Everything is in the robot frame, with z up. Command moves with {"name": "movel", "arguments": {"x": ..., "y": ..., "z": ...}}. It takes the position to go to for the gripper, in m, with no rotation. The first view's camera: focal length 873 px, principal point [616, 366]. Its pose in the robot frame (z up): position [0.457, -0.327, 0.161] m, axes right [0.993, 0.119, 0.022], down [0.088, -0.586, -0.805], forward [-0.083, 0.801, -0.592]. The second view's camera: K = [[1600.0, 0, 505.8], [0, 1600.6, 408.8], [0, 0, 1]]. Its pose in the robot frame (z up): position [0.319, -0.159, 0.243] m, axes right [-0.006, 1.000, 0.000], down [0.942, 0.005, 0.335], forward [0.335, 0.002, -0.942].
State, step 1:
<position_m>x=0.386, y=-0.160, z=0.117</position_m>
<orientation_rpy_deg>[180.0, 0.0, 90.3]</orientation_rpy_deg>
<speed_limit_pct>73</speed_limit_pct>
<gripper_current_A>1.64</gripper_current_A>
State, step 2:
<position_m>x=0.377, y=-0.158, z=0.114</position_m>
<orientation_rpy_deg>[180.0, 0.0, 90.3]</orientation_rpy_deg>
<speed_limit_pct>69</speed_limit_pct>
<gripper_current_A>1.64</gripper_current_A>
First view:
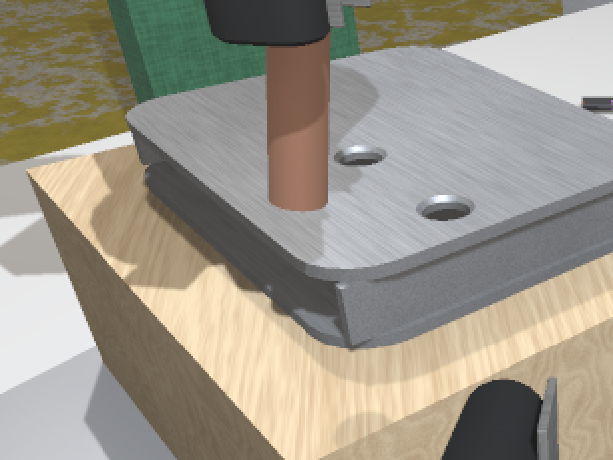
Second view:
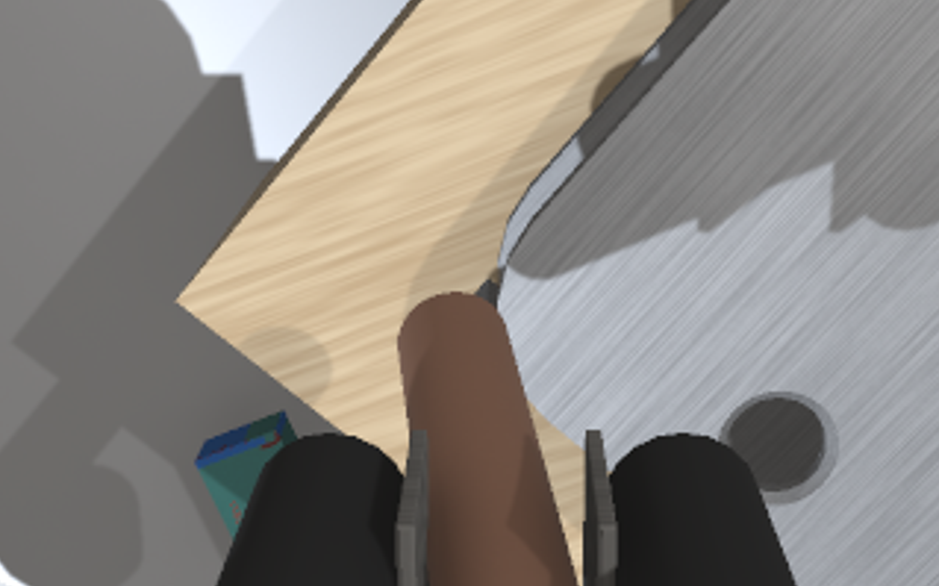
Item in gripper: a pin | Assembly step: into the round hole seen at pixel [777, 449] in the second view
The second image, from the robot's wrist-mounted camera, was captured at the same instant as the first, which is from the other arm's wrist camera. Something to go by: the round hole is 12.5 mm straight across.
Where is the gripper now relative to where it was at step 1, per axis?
x=-0.009, y=0.002, z=-0.003
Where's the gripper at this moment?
x=0.377, y=-0.158, z=0.114
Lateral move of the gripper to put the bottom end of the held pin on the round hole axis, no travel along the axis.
{"name": "movel", "arguments": {"x": 0.396, "y": -0.119, "z": 0.114}}
